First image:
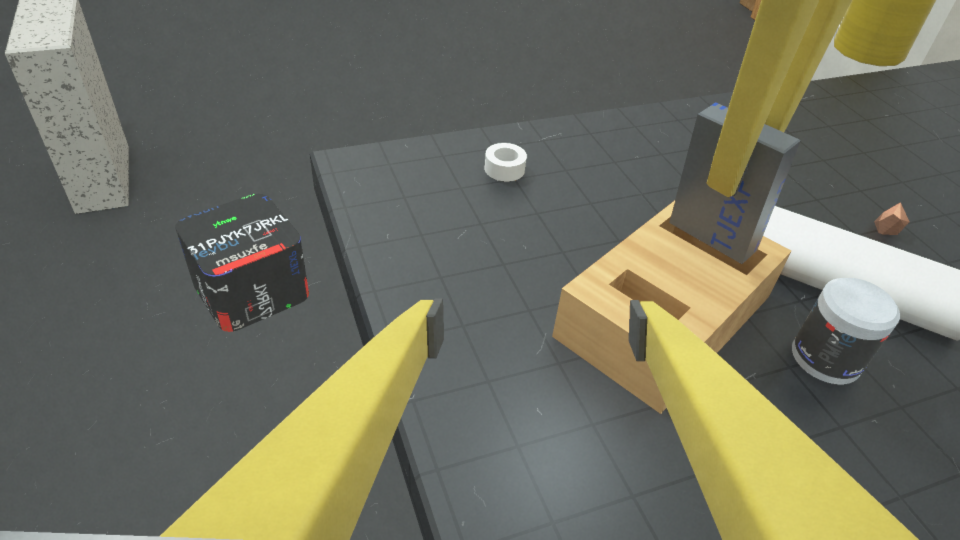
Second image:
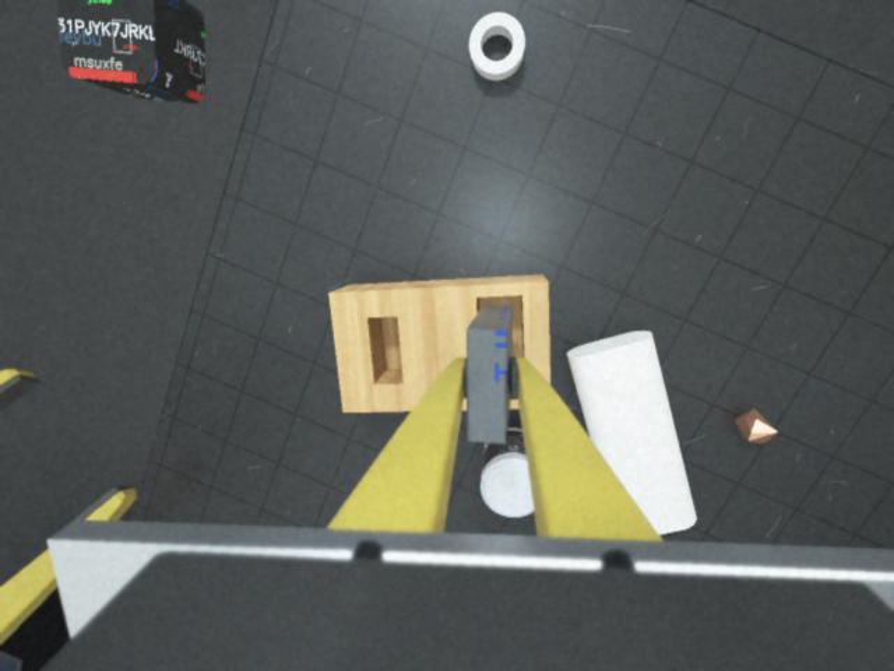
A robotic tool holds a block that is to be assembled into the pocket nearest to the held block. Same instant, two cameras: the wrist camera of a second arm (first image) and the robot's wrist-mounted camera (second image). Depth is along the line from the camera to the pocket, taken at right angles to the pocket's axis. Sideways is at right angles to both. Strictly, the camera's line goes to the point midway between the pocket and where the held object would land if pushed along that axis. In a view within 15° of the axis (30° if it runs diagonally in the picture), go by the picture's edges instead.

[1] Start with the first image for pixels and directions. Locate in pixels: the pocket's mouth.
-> (712, 239)

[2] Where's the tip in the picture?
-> (712, 237)

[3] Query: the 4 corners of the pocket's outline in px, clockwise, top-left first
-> (658, 225), (681, 207), (767, 254), (746, 275)

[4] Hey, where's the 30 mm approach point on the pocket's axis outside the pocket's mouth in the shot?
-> (732, 187)

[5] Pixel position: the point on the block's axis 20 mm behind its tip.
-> (723, 202)

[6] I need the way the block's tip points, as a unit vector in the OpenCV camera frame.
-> [-0.01, 0.72, 0.70]

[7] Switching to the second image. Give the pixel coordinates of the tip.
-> (497, 348)

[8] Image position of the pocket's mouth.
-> (501, 346)

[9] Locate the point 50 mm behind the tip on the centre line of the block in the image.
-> (488, 380)

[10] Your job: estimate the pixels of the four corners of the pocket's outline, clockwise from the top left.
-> (475, 297), (522, 295), (525, 394), (481, 395)

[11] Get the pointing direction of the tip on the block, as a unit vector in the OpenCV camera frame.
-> [0.16, -0.19, 0.97]

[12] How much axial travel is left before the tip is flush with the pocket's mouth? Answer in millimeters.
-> 2.4 mm

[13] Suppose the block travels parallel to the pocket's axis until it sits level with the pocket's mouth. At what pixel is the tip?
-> (497, 346)

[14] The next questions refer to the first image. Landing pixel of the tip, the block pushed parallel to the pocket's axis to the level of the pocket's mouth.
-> (710, 241)

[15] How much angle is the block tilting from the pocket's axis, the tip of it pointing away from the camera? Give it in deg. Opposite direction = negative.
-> 2

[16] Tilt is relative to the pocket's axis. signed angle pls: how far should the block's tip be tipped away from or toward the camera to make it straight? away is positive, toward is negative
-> -2°

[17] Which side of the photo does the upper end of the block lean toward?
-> The left.

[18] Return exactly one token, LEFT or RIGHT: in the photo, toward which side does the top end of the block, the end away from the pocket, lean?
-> LEFT

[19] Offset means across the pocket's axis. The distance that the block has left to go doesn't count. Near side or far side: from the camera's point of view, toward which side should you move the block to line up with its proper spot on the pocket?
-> Far side

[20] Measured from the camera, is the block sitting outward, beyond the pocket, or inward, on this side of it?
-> Inward

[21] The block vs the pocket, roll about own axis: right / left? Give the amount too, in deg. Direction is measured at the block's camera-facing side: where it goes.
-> left, 3°

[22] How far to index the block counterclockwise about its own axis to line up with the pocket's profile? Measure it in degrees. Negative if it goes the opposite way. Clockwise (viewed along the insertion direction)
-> 3
